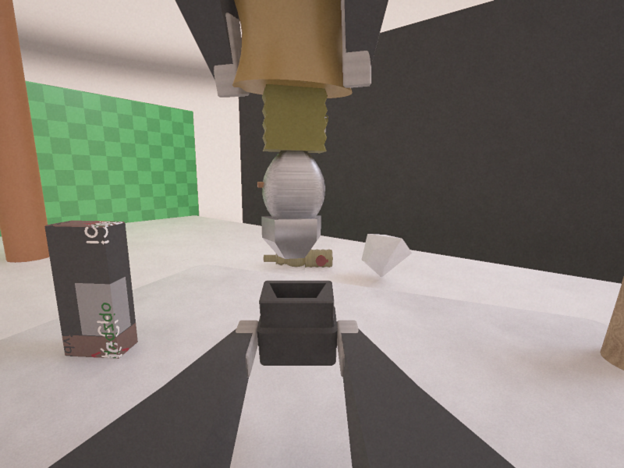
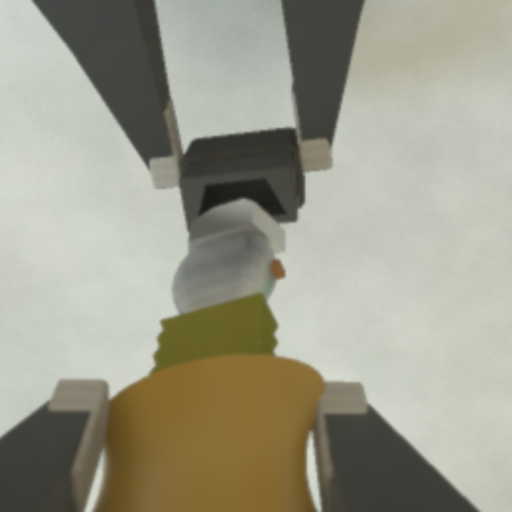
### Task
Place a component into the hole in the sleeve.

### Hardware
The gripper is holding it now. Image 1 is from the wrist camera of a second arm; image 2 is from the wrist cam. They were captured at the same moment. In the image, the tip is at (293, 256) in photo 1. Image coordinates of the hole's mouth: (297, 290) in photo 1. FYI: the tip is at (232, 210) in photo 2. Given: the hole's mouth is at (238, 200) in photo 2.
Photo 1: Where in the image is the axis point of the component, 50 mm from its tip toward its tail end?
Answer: (294, 91)
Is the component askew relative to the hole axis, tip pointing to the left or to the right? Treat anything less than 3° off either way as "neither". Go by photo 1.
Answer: neither
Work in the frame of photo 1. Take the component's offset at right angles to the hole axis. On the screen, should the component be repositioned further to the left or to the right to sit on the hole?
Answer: It should be repositioned further to the right.
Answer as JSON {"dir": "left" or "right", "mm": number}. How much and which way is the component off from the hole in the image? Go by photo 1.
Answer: {"dir": "left", "mm": 1}
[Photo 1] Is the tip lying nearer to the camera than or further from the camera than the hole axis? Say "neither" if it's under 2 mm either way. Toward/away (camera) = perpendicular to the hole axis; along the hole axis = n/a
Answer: Nearer
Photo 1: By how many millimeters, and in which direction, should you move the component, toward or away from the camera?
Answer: 3 mm away from the camera
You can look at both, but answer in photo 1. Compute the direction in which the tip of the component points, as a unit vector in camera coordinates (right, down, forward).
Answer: [-0.01, 0.98, 0.18]
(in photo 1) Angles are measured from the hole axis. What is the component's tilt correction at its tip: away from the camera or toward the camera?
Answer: The tip needs 13.2° away from the camera.
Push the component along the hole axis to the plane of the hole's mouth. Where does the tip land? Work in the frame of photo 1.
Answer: (294, 295)
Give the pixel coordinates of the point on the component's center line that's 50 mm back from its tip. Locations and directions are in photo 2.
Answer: (209, 404)
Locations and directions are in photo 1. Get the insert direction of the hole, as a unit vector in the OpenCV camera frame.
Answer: [0.00, 0.92, 0.40]
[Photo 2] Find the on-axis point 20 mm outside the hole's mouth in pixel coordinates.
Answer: (229, 235)
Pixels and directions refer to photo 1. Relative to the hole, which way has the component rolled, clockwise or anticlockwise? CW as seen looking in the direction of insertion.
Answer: Anticlockwise
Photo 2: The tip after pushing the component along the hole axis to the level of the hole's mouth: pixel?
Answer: (239, 186)
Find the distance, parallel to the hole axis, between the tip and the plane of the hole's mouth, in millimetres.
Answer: 15 mm
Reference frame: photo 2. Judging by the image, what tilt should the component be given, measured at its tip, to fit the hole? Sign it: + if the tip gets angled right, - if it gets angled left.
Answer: 4.1°
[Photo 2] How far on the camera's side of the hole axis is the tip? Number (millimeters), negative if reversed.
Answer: 3
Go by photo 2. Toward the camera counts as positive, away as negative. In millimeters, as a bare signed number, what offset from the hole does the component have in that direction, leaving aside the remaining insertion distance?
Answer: 3
